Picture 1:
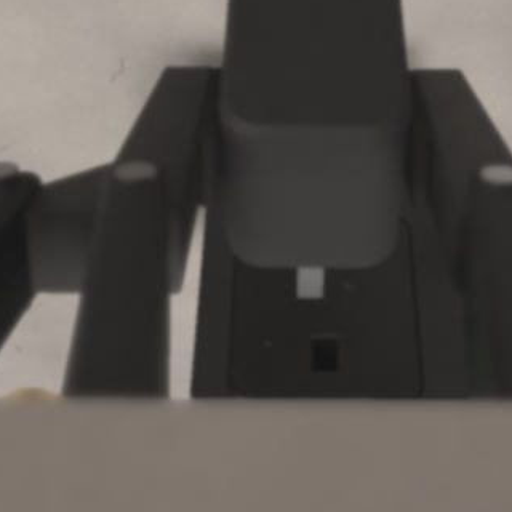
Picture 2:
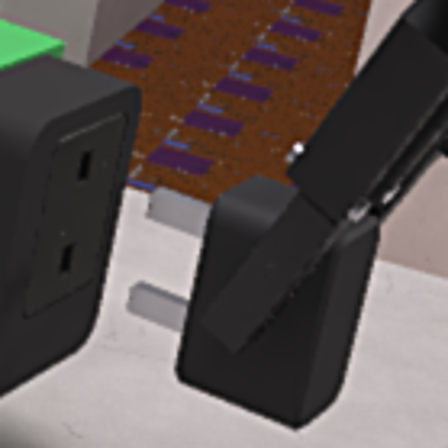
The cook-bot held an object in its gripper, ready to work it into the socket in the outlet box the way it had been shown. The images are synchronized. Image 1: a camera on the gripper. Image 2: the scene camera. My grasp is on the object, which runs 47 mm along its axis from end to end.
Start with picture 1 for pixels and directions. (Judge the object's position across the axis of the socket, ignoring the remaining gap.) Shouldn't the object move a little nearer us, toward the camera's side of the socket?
Yes
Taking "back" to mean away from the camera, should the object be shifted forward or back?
forward
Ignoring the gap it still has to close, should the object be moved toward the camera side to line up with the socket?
Yes
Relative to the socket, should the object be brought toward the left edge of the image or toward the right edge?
It should be brought toward the right edge.
